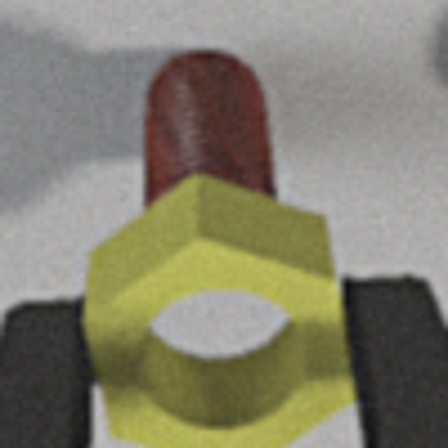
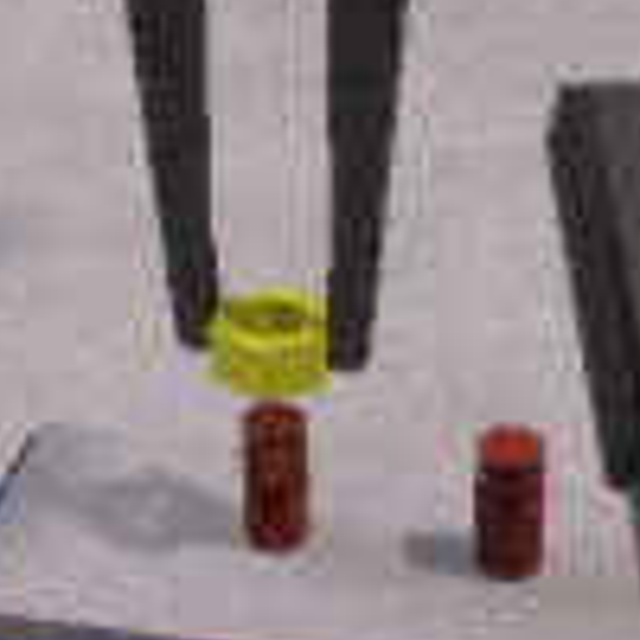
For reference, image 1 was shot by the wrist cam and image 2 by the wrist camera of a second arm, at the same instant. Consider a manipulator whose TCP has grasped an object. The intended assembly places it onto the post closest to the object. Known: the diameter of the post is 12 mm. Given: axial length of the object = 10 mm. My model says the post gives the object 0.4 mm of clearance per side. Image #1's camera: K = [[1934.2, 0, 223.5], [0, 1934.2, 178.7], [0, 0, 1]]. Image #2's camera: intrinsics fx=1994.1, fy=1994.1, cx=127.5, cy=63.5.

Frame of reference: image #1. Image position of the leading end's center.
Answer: [217, 290]

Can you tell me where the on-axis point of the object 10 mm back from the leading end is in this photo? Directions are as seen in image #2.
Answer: [272, 318]

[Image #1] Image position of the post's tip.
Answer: [212, 230]

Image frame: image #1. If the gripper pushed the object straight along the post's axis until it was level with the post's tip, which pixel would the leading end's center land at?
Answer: [213, 229]

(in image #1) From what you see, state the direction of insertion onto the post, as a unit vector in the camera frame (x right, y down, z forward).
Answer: [-0.04, -0.49, 0.87]

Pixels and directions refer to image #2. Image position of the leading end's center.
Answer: [273, 369]

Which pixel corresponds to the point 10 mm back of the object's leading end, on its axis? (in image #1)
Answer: [221, 360]

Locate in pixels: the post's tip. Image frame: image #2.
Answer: [273, 418]

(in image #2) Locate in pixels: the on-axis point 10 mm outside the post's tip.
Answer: [272, 368]

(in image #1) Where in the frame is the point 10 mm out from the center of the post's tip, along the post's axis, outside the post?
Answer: [216, 293]

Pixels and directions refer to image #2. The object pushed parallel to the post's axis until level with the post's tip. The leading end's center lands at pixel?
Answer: [274, 417]

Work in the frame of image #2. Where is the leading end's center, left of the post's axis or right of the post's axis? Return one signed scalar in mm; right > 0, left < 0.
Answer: 0
